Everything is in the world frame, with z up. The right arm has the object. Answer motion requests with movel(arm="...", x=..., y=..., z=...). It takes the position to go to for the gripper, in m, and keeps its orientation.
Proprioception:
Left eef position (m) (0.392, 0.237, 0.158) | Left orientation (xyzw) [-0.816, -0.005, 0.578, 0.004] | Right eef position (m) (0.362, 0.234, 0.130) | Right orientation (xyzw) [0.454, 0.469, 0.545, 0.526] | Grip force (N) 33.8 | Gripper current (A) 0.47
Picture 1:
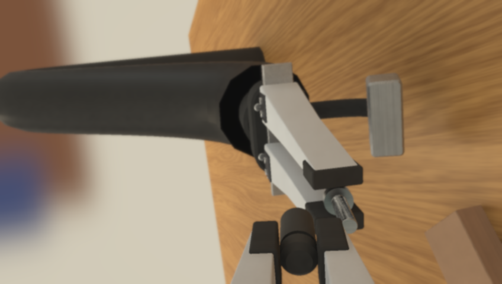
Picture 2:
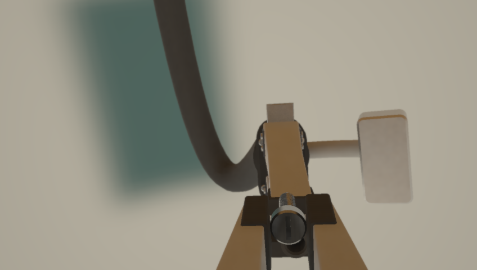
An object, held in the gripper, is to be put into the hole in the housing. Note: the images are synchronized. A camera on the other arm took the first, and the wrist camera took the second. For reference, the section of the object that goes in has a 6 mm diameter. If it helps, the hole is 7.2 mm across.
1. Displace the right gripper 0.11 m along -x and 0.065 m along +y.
movel(arm="right", x=0.252, y=0.299, z=0.130)
